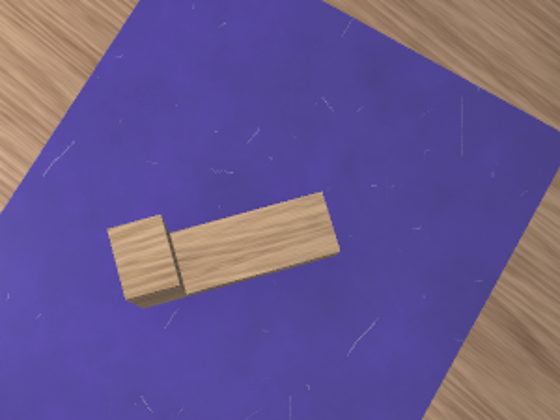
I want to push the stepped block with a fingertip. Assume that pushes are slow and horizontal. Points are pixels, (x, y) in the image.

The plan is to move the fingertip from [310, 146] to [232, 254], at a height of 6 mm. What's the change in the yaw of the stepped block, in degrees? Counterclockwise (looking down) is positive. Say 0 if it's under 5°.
-35
